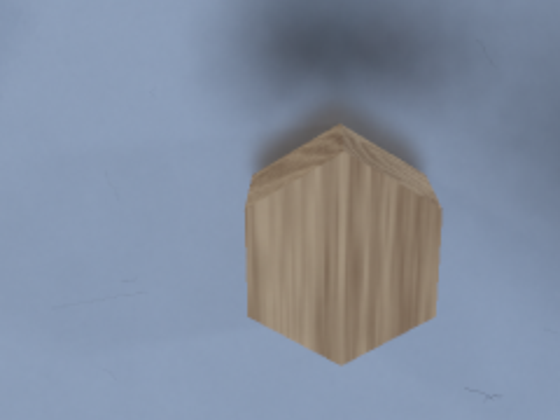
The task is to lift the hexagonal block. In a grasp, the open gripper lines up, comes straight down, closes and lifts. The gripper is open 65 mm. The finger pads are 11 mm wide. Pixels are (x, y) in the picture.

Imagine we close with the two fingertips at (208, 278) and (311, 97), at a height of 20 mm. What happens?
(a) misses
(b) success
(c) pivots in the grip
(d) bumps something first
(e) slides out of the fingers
e
